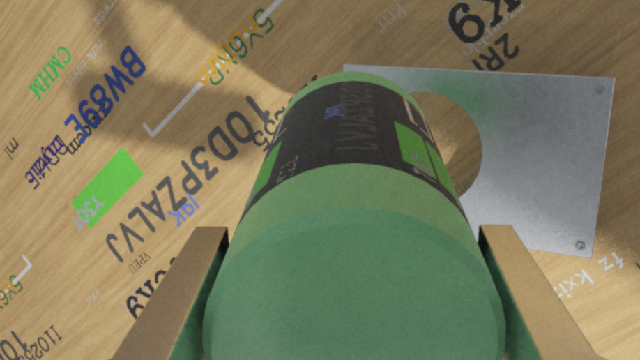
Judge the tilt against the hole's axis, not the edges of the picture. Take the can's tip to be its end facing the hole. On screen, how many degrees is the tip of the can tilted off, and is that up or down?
7°, up
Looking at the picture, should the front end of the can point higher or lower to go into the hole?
lower
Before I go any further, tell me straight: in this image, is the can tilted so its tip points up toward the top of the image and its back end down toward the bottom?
Yes
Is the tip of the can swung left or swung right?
It's swung left.
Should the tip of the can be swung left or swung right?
It should be swung right.
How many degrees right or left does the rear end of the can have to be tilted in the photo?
20° left.
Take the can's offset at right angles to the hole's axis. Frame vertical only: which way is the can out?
Toward the top
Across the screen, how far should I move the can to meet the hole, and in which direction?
8 mm to the right
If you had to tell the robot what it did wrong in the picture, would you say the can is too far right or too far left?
I'd say it's too far left.
